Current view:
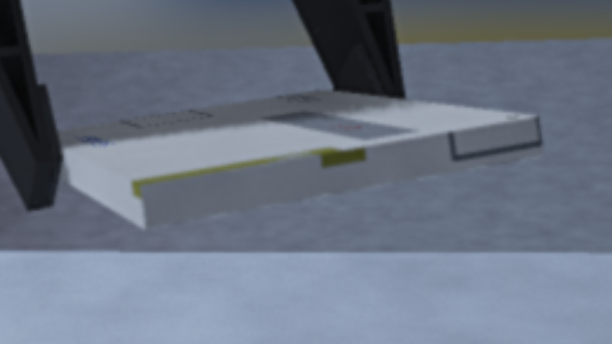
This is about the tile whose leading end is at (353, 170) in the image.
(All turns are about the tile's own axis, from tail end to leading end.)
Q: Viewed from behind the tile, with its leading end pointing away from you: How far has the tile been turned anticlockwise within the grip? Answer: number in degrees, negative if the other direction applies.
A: -1
